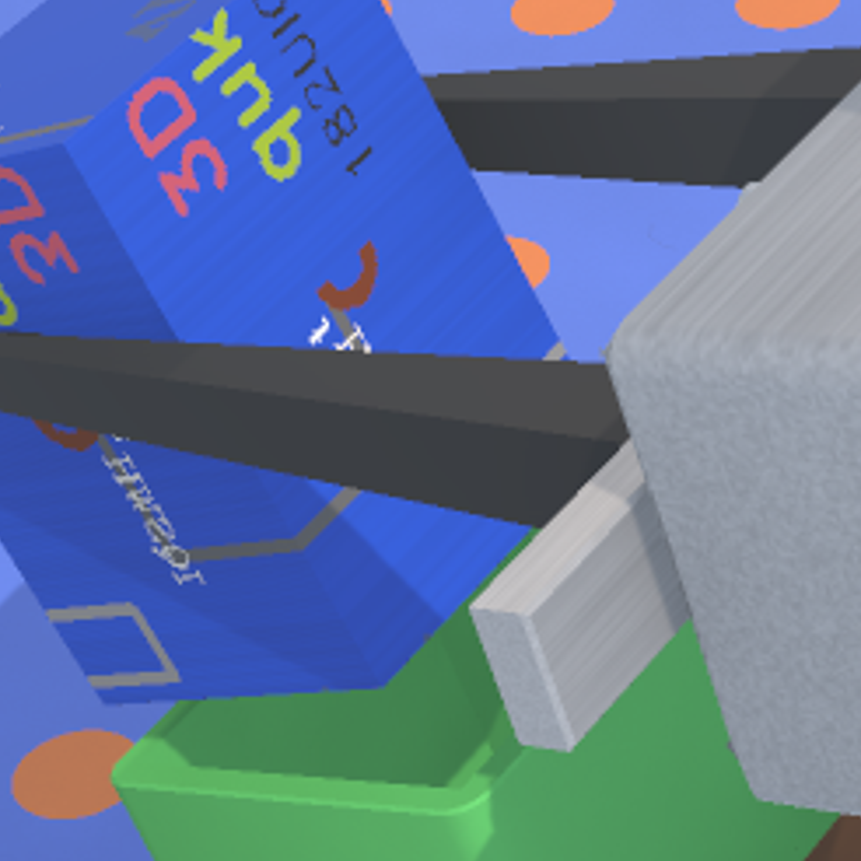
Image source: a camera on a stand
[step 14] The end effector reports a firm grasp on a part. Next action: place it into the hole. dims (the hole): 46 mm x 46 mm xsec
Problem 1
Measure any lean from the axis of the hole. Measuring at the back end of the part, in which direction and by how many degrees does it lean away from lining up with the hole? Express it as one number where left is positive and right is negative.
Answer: +4.4°
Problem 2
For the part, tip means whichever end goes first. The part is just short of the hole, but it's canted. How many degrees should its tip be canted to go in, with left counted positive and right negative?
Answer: +4.4°
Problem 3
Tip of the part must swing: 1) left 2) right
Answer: 1
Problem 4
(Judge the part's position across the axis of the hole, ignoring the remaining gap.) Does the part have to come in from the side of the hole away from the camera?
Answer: Yes
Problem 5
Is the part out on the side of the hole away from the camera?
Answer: Yes
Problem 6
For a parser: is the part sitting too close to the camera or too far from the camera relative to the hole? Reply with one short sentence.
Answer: It is too far from the camera.
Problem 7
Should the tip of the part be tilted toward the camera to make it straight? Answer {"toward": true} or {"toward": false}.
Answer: {"toward": false}
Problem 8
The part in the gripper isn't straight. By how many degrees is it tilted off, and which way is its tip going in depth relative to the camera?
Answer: 4.4°, tip toward the camera
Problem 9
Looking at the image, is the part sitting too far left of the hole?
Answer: Yes
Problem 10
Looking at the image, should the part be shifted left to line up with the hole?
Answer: No
